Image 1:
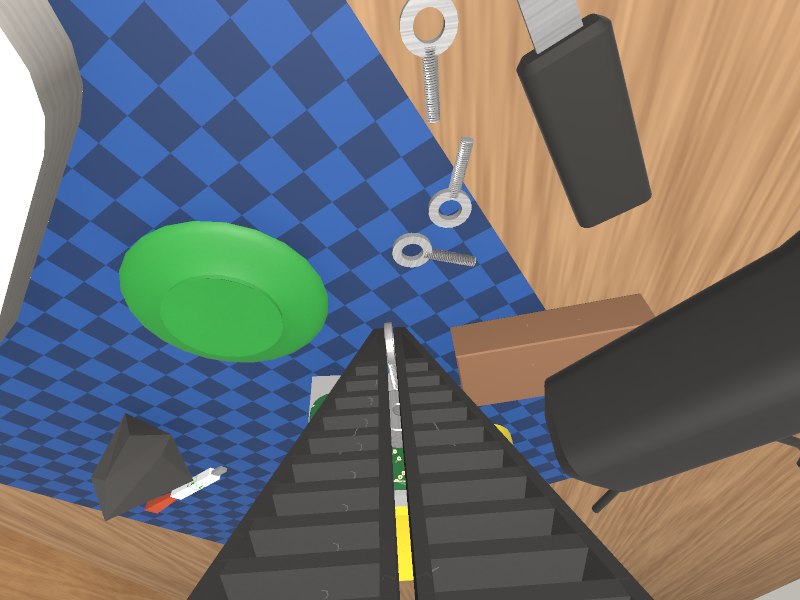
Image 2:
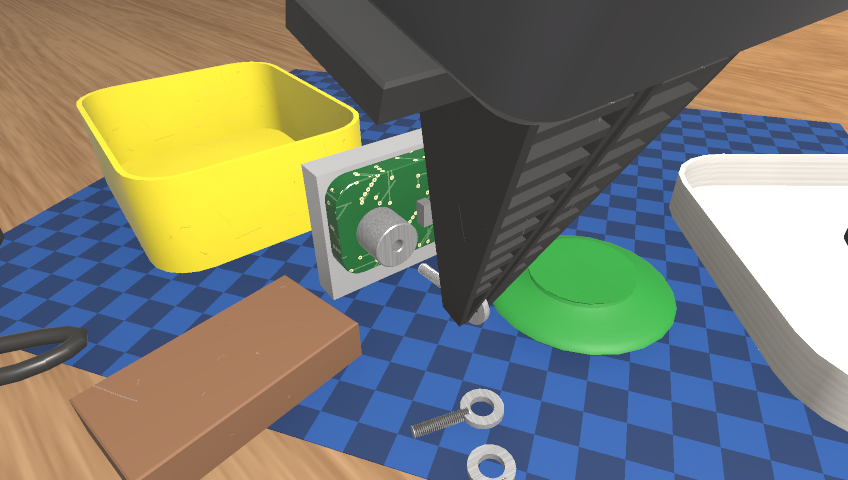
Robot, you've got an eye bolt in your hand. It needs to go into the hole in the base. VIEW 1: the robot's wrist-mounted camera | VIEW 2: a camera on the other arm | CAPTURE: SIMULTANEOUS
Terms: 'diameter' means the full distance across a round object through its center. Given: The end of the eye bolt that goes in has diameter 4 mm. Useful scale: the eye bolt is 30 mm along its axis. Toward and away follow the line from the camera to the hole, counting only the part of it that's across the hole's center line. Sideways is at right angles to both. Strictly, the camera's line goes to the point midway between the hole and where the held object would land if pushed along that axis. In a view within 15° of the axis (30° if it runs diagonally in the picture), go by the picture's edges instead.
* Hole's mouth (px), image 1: (398, 409)
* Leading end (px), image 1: (396, 385)
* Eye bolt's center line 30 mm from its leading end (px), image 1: (387, 329)
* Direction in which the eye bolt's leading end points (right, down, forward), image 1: [0.10, 0.74, 0.66]
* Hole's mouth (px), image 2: (398, 245)
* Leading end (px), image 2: (421, 267)
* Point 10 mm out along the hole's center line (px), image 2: (414, 259)
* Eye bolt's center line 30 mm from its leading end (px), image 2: (486, 314)
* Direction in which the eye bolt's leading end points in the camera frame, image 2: [-0.67, -0.46, 0.58]
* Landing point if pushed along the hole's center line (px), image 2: (400, 249)
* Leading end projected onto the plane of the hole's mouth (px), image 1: (396, 404)

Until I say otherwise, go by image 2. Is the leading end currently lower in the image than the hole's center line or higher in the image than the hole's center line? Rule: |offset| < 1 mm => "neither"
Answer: neither

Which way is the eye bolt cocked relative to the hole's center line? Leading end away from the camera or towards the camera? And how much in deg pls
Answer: Towards, 6.7 degrees

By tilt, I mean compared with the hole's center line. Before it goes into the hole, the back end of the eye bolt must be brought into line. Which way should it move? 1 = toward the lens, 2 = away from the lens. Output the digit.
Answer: 1

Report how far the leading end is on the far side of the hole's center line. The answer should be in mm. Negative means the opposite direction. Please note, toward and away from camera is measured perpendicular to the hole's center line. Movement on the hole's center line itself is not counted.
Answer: 2.2
